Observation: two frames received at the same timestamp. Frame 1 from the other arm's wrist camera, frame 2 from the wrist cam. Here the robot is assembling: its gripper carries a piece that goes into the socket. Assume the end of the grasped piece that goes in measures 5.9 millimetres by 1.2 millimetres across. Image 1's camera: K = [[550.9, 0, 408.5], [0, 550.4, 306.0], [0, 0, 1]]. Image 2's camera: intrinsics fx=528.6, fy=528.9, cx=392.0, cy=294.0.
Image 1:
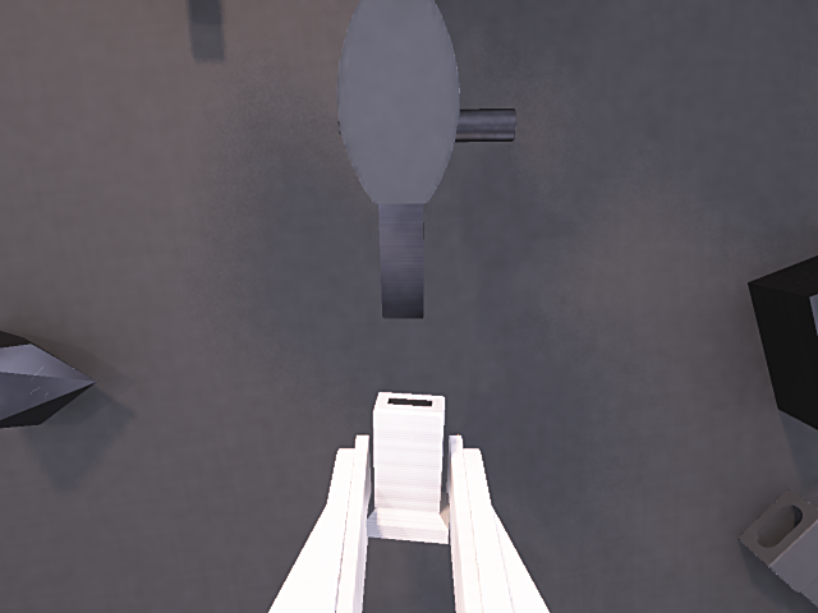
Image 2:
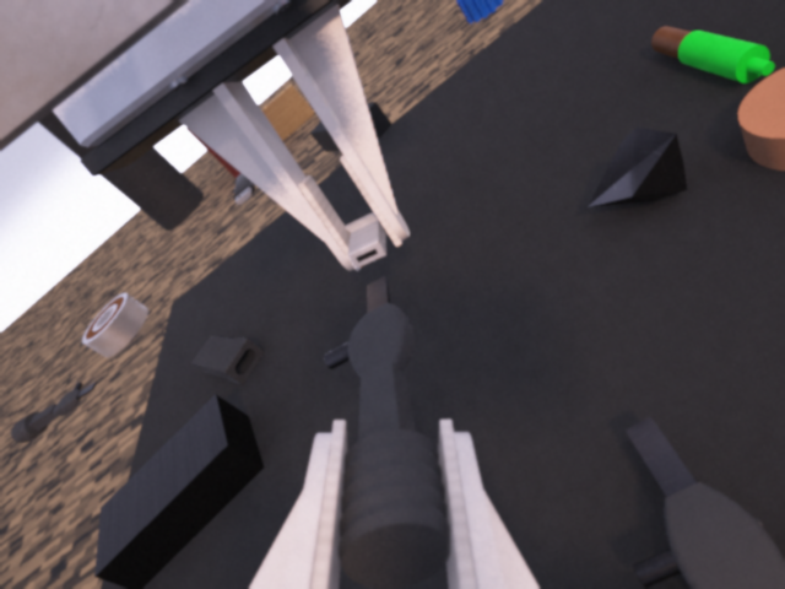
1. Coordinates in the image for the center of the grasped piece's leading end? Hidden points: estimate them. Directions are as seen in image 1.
(403, 317)
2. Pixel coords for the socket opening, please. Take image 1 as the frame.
(410, 402)
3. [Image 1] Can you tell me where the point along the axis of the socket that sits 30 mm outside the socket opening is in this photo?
(412, 195)
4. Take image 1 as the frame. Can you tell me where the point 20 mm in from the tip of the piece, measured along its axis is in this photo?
(400, 174)
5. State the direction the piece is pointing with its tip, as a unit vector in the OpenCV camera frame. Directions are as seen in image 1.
[0.02, 0.94, 0.35]
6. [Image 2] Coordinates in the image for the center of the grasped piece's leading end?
(377, 282)
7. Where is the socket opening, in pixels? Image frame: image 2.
(366, 255)
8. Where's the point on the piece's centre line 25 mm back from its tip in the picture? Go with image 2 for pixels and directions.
(380, 332)
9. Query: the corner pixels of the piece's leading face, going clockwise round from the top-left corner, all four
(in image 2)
(366, 285), (385, 275), (387, 278), (368, 288)
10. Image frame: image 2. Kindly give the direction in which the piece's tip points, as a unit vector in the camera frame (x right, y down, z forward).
[-0.06, -0.49, 0.87]
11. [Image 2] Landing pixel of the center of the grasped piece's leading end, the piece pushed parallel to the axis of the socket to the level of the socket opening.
(377, 263)
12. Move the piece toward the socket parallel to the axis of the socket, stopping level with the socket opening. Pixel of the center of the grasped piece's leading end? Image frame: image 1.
(402, 388)
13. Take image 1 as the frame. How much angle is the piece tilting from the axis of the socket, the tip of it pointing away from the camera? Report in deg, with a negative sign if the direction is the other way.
-2
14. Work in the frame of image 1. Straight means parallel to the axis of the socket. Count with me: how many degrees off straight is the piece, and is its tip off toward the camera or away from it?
2 degrees, toward the camera.
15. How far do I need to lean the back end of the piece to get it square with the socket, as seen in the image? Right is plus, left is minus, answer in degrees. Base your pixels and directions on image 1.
2°
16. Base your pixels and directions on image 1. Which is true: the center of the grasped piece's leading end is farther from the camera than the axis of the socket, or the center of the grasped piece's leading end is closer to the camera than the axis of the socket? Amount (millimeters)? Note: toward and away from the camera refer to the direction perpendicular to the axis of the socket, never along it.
4 mm farther
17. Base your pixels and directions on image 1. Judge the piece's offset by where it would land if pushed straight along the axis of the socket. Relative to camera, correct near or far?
Near
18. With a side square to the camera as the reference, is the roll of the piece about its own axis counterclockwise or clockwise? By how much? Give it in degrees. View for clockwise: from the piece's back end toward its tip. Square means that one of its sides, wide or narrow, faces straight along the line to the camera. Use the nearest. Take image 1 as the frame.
3° clockwise
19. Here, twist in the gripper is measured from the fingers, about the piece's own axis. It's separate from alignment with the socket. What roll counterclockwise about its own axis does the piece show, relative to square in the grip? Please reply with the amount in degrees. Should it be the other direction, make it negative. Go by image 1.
30
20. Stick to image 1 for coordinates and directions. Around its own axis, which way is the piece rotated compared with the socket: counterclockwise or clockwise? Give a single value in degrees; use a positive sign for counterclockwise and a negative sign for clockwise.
4
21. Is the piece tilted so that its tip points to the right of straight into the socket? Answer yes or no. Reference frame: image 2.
no
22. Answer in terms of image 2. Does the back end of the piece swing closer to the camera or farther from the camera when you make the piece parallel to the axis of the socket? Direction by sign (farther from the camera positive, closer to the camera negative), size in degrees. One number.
-1
